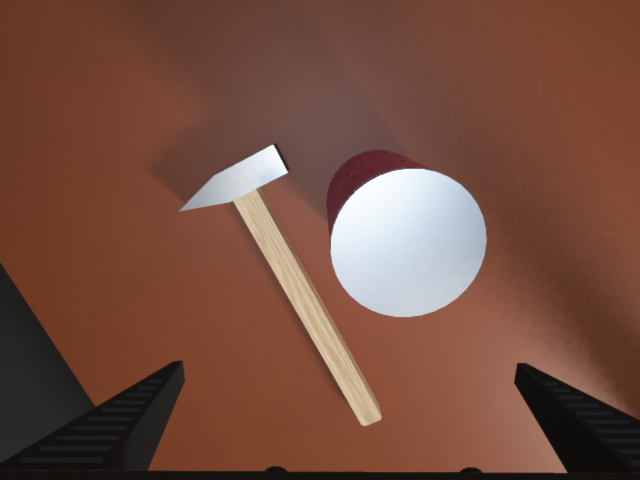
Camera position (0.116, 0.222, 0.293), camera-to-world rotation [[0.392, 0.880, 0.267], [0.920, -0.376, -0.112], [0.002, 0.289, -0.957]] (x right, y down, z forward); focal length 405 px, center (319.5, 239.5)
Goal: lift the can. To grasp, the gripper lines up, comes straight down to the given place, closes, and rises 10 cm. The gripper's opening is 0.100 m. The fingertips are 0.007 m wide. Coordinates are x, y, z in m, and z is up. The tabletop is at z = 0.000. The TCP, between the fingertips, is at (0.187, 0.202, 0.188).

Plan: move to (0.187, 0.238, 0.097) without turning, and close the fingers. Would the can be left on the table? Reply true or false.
false

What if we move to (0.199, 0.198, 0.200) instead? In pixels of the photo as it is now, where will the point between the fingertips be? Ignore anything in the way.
(356, 435)

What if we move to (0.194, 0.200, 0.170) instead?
(348, 360)

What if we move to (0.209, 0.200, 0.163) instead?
(361, 378)

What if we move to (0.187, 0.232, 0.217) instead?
(483, 404)

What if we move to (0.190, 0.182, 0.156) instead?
(297, 346)

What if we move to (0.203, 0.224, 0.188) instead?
(437, 390)

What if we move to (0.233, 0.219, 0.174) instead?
(437, 433)
